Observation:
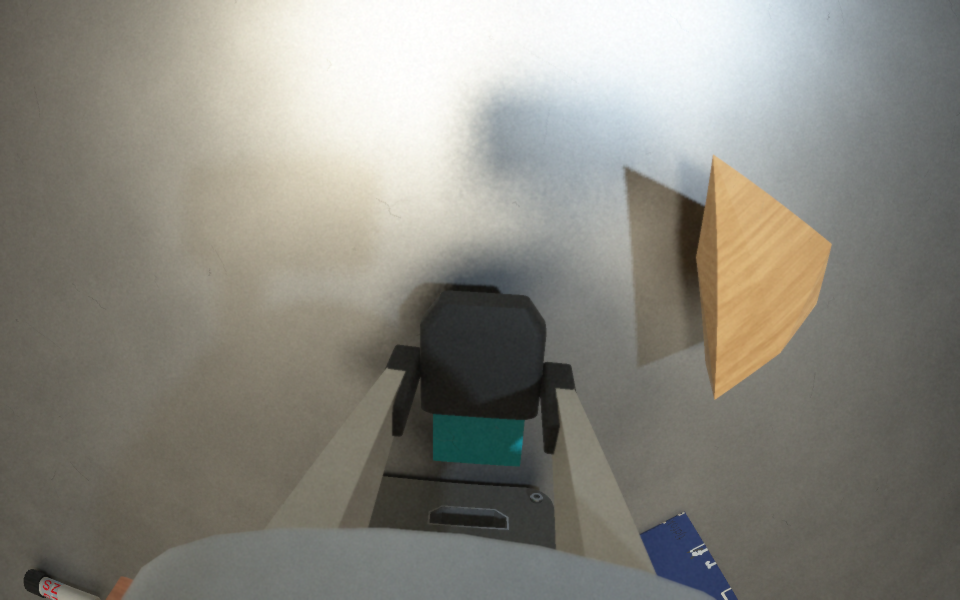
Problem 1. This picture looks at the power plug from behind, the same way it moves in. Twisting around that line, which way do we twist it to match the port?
Counterclockwise.

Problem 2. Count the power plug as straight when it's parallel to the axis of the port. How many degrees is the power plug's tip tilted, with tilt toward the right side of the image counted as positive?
3°

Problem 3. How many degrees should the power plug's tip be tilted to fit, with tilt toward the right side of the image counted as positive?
-3°

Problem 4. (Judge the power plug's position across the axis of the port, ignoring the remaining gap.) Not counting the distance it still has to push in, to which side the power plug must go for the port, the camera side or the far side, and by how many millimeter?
To the far side, 4.4 mm.

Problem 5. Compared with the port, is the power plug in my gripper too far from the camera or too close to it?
It's too close to the camera.
